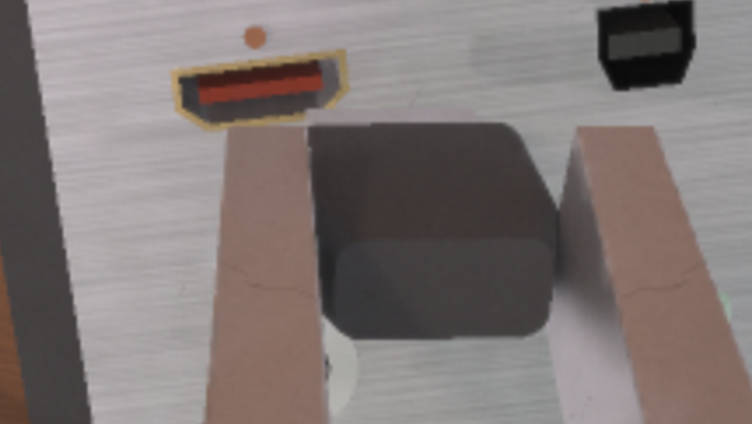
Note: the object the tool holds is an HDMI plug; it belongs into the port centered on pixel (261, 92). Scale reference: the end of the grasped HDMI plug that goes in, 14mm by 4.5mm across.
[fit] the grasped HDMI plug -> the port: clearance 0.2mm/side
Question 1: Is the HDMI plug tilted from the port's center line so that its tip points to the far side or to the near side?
near side

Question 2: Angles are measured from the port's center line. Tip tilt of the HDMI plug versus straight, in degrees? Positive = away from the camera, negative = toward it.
-4°

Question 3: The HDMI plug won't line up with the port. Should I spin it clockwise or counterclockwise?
Spin it 7° counterclockwise.
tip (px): (387, 132)
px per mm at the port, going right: 11.2
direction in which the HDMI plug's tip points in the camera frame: [-0.03, -0.43, 0.90]
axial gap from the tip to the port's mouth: 11.1 mm
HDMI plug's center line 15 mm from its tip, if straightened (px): (408, 197)
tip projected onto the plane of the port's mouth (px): (374, 90)
